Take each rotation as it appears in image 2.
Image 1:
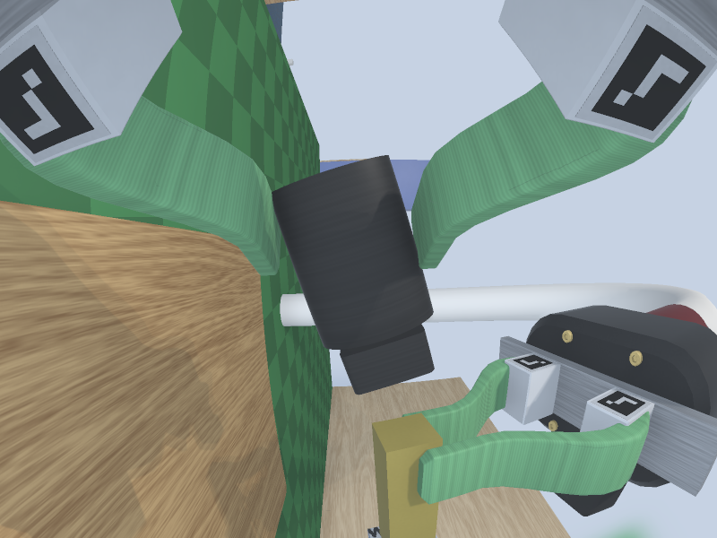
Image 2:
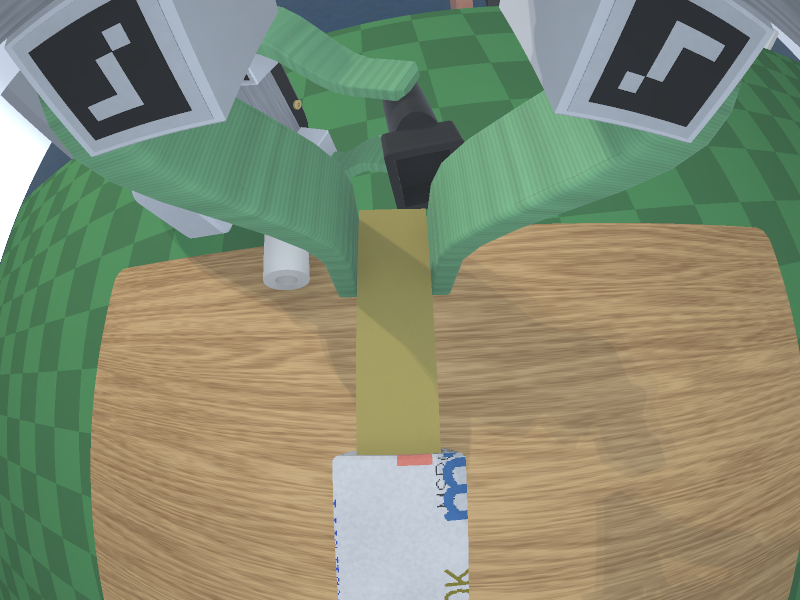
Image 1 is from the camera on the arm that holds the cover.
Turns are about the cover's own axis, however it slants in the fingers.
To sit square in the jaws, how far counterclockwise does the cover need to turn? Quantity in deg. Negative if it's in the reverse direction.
0
